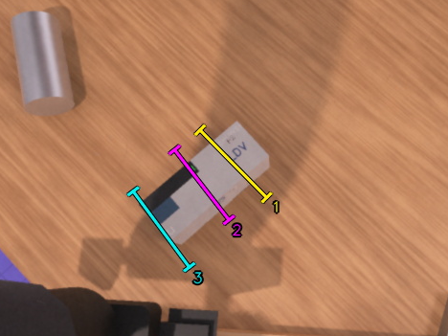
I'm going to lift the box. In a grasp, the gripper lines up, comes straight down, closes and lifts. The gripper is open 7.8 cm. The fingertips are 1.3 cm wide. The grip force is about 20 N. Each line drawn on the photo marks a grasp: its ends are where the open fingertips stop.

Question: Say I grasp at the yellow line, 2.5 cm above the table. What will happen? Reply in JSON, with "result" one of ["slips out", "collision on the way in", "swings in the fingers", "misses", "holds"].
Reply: {"result": "holds"}
